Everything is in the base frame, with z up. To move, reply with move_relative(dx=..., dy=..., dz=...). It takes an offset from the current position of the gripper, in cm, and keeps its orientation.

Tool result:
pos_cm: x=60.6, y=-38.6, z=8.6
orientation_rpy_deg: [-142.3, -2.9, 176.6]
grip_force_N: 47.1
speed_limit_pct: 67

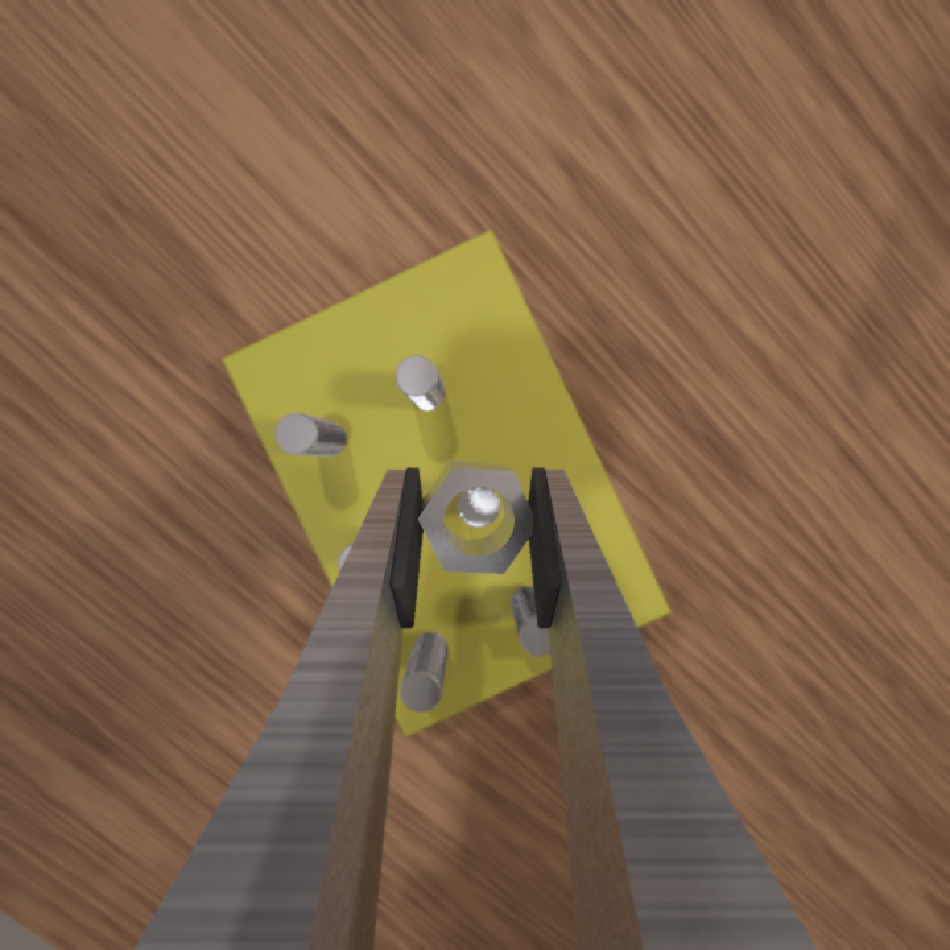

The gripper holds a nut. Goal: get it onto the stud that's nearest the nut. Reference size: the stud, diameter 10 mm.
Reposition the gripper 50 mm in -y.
move_relative(dx=0.0, dy=-5.0, dz=0.0)
